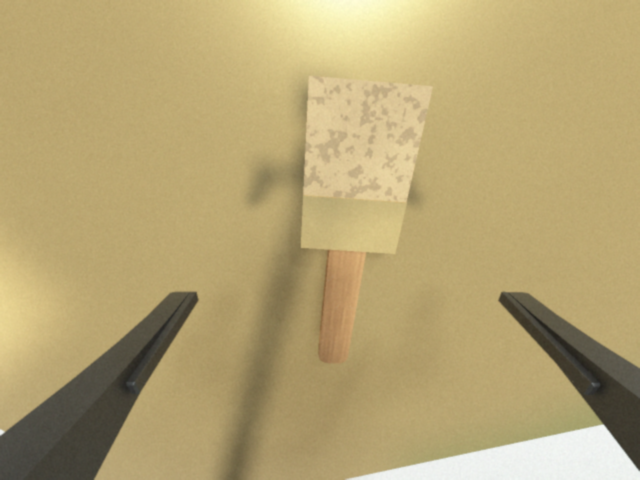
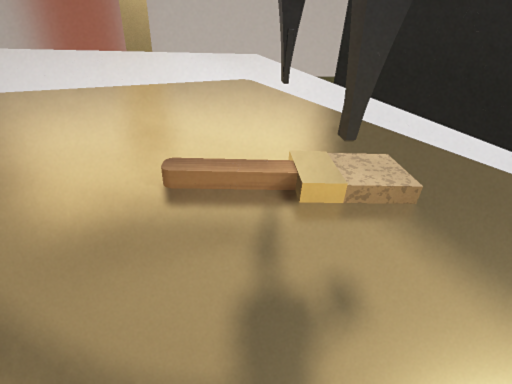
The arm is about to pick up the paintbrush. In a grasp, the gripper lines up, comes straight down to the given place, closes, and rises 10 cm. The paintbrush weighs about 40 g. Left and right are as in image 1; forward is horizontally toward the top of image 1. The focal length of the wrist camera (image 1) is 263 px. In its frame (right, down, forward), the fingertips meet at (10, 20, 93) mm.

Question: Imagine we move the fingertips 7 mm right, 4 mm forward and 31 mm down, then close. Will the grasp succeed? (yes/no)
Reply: no

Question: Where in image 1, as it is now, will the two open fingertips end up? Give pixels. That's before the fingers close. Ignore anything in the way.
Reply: (240, 243) and (475, 243)

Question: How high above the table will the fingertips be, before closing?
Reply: 19 mm
